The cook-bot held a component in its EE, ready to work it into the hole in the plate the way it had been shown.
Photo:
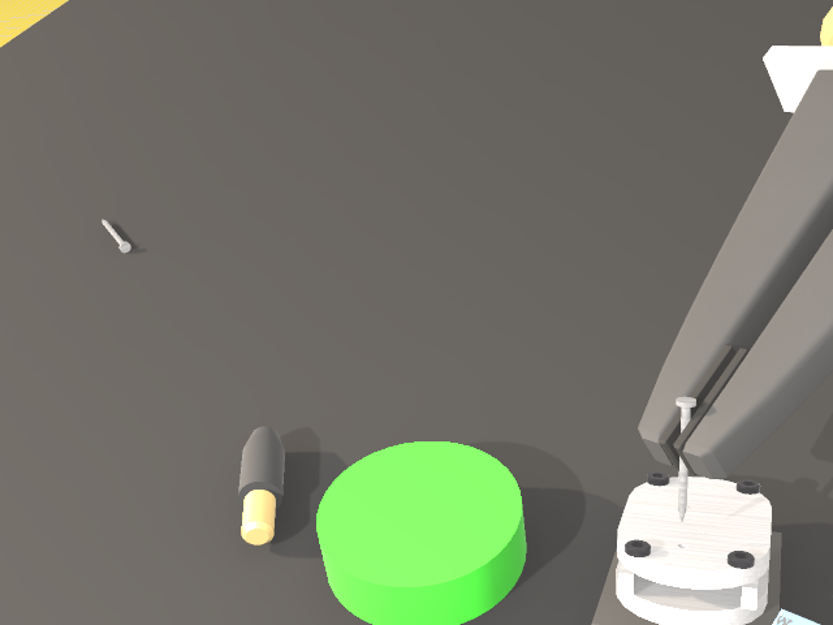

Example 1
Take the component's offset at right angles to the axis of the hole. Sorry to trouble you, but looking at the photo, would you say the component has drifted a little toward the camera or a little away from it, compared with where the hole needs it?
away
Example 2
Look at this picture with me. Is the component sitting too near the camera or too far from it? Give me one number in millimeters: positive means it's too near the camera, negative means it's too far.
-1.3 mm
